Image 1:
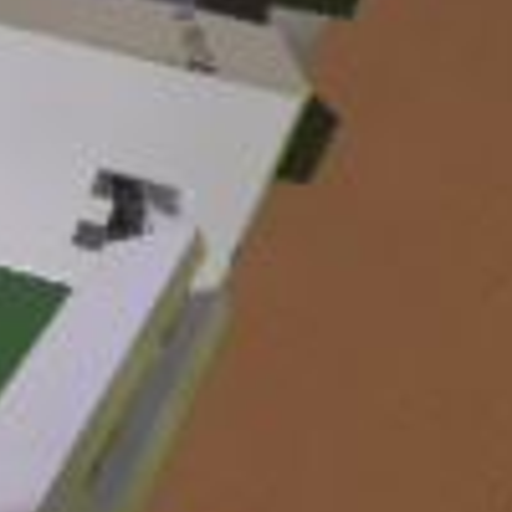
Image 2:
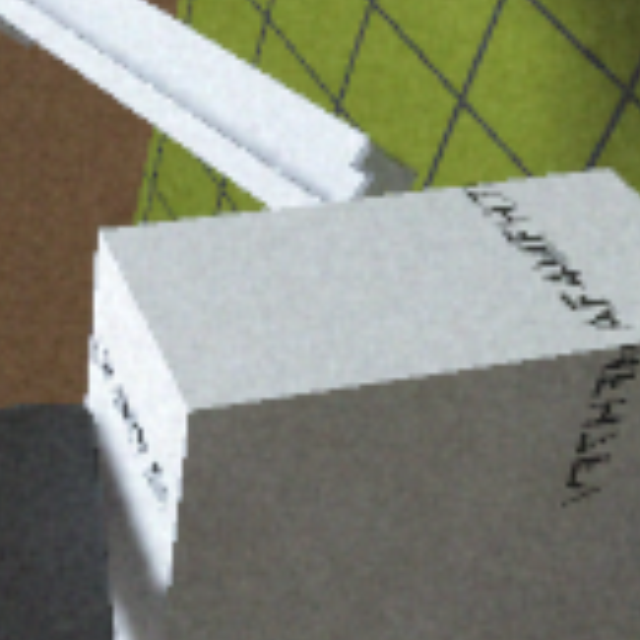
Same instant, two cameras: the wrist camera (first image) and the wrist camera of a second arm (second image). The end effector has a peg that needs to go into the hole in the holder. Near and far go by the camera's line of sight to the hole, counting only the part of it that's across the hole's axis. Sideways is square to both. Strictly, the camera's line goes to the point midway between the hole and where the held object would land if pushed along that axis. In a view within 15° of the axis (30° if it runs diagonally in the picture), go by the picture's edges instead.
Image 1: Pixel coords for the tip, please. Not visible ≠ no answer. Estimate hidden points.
[168, 275]
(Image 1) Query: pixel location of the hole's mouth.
[130, 219]
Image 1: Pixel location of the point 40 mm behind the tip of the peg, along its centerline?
[43, 492]
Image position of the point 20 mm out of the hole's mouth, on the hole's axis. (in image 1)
[155, 328]
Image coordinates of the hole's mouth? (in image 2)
[430, 292]
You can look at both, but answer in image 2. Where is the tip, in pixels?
[367, 203]
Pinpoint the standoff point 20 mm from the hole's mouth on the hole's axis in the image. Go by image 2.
[308, 137]
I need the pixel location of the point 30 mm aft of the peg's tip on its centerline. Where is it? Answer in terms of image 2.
[126, 44]
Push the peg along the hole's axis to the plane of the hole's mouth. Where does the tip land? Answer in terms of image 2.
[448, 305]
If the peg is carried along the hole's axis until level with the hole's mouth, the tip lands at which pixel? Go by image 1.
[151, 211]
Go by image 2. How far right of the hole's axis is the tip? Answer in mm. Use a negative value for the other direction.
0.4
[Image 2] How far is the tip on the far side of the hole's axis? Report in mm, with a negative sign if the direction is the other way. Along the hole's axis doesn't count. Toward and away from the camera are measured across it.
2.1
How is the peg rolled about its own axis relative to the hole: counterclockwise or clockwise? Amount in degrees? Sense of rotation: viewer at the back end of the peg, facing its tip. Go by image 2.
counterclockwise, 38°
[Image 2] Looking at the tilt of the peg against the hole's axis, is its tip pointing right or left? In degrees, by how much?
right, 16°
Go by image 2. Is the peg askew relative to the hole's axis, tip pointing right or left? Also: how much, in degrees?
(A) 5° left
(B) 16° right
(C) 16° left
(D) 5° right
B
